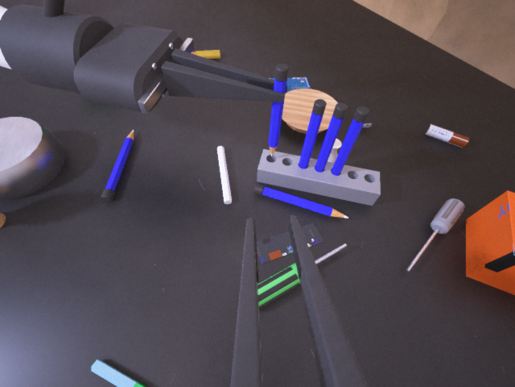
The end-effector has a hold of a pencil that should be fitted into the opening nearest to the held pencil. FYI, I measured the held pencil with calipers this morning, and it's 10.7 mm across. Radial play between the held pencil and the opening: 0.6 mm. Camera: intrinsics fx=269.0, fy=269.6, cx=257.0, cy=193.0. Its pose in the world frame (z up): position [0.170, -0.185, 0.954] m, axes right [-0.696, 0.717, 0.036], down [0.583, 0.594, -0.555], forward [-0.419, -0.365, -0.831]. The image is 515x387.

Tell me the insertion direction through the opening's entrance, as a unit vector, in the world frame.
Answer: [0.00, 0.00, -1.00]

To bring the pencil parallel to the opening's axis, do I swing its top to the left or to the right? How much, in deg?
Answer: 0°

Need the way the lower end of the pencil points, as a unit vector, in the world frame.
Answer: [0.00, 0.00, -1.00]

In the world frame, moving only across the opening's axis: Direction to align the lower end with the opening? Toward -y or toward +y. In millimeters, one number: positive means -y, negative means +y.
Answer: 0

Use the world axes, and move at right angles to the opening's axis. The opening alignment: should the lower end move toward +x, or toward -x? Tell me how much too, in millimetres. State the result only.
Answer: 0 mm
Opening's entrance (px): [271, 158]
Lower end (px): [271, 156]
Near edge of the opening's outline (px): [270, 162]
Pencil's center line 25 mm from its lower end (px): [273, 140]
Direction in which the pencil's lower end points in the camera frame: [-0.04, 0.55, 0.83]
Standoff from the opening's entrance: 4 mm
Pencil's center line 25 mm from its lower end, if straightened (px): [273, 140]
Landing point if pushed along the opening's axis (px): [271, 158]
